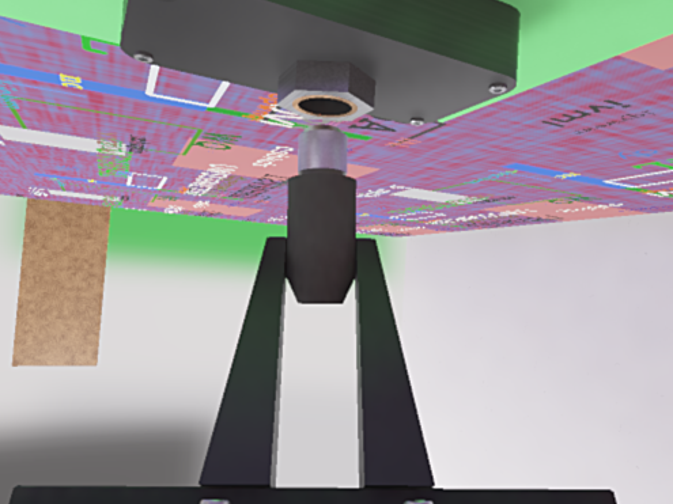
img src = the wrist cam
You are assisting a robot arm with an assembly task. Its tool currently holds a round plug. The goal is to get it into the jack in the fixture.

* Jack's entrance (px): (325, 106)
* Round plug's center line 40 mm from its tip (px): (320, 277)
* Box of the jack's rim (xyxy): [297, 97, 352, 115]
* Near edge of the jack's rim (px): (325, 97)
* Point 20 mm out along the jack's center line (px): (319, 185)
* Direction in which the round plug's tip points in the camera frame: [0.01, -1.00, 0.07]
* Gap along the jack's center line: 2.9 mm
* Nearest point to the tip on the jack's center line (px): (324, 118)
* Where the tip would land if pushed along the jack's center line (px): (323, 119)
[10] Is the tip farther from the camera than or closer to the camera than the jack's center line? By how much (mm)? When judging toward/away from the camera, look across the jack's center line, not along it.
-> Farther, 10.3 mm
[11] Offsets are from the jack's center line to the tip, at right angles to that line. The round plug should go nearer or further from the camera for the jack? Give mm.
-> Nearer, 10.3 mm.
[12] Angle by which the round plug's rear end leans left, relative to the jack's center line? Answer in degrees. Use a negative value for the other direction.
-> -2.9
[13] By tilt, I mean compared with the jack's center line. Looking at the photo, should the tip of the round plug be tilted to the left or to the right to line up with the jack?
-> To the right.
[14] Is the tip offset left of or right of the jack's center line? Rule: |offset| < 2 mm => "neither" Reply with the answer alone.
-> neither
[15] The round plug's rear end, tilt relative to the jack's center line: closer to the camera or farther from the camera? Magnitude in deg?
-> Closer, 1.5°
